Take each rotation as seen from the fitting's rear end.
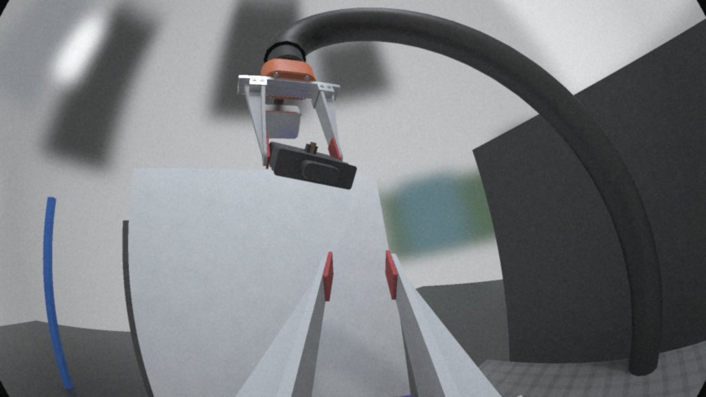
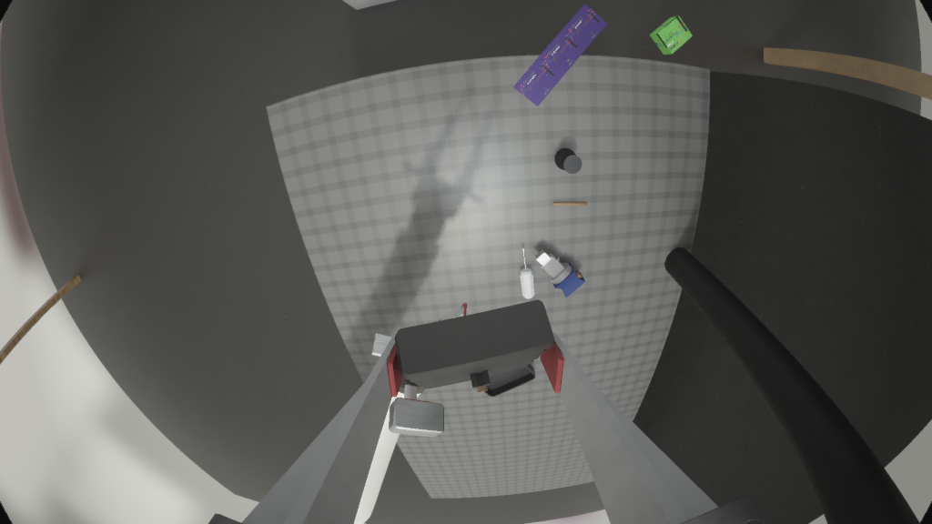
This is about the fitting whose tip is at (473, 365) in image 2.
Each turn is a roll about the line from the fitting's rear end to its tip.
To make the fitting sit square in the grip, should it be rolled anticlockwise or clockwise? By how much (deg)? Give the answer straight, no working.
clockwise, 11.3 deg

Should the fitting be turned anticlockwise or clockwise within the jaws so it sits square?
clockwise
